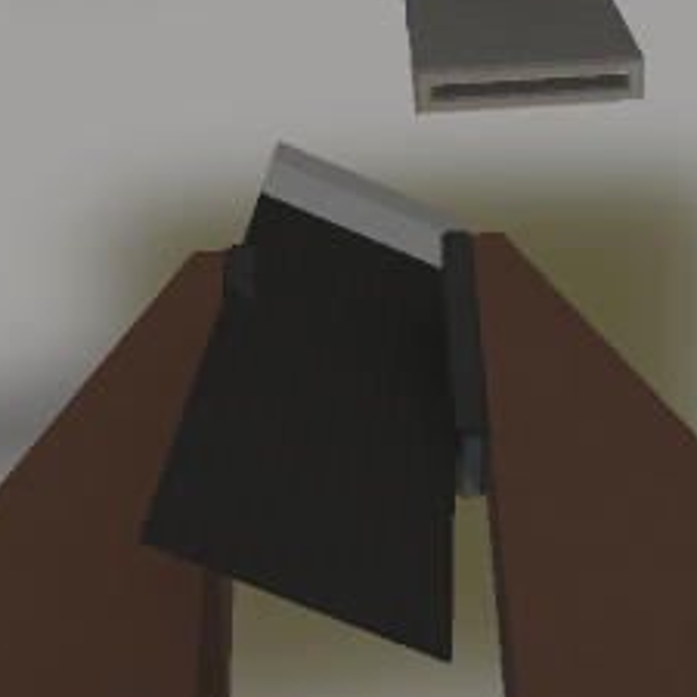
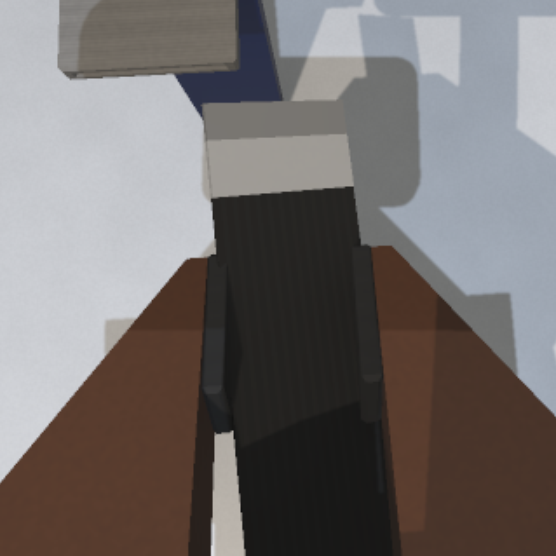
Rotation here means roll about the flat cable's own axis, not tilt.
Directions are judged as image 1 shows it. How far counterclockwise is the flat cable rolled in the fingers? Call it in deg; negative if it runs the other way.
-27.1
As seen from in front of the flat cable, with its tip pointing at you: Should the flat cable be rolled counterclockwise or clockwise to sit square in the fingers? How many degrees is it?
clockwise, 27.1°
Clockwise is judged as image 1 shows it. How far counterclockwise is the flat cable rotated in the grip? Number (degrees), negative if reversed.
-27.1
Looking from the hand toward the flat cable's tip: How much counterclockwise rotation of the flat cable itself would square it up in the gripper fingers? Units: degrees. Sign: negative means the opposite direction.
27.1
